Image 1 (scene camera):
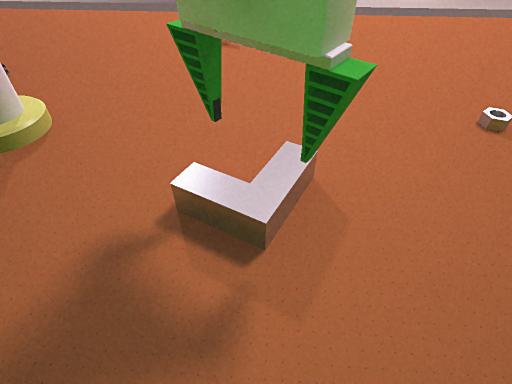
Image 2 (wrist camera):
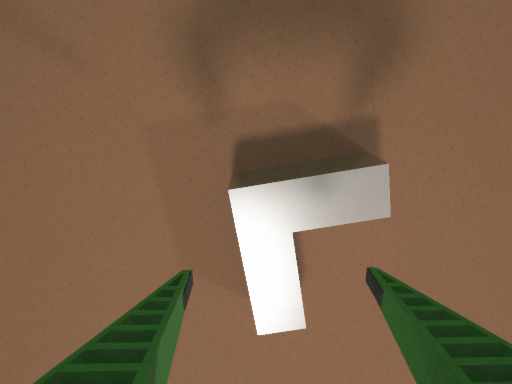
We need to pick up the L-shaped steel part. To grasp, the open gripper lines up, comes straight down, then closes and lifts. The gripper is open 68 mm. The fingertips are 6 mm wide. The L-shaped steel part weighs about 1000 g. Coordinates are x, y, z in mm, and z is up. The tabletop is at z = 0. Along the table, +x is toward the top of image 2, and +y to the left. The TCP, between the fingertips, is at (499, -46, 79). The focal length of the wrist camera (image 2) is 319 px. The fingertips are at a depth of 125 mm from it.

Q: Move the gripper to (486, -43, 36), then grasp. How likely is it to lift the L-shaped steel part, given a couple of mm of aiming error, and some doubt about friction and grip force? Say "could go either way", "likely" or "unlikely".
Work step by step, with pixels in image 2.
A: Open fingertips: (202, 253) and (330, 251)
Their height above the table: 36 mm
Way in: clear.
Between the pads: nothing. They close 6 mm short of it.
Answer: unlikely
